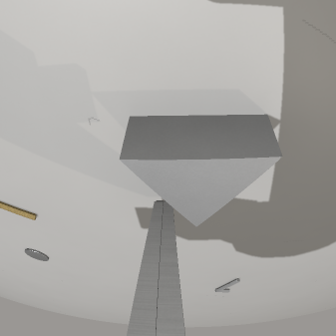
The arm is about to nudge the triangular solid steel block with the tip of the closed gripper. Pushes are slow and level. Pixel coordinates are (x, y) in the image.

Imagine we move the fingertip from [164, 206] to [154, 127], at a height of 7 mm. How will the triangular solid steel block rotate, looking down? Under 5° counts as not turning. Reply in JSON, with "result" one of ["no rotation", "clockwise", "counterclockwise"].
{"result": "clockwise"}
